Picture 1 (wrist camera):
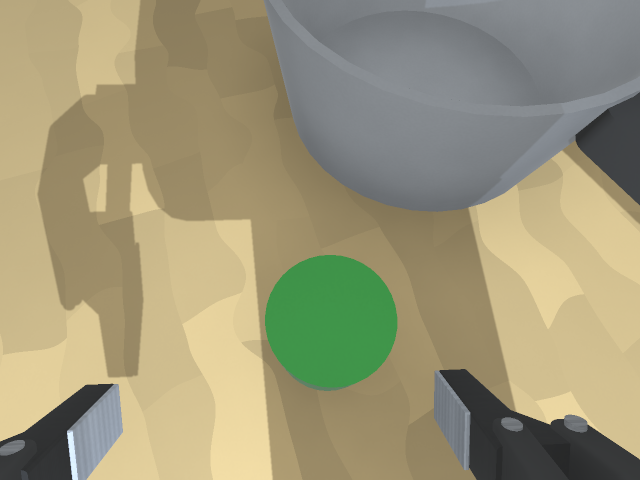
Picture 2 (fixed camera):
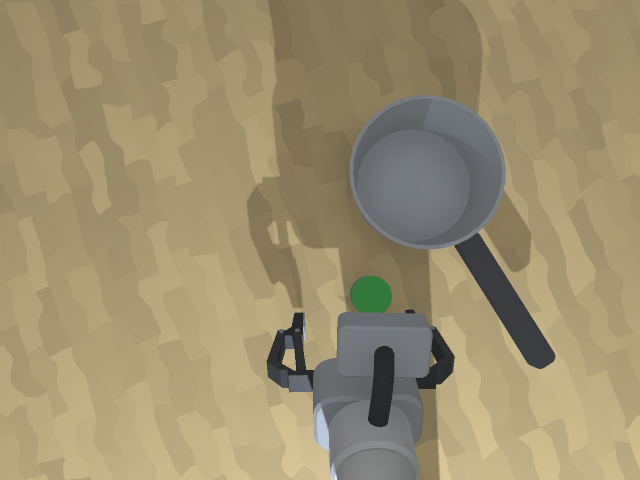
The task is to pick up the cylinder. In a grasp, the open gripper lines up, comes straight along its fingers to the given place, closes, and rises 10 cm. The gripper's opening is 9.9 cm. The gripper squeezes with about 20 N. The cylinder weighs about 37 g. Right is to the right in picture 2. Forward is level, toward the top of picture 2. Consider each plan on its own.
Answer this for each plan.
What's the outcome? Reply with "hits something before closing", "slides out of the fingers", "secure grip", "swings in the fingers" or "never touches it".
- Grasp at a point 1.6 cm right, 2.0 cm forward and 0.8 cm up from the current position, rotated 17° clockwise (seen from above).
secure grip
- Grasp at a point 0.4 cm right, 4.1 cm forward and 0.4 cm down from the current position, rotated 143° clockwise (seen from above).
hits something before closing
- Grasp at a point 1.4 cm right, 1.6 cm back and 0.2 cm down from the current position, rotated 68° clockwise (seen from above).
hits something before closing
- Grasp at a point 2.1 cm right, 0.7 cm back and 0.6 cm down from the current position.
never touches it
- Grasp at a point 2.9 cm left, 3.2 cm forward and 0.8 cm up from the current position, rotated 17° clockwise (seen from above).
hits something before closing
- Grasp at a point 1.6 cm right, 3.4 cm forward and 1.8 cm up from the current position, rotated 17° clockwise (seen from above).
secure grip
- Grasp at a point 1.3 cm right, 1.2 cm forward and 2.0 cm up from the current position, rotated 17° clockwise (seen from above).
slides out of the fingers
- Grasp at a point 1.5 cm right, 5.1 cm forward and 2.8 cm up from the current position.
never touches it
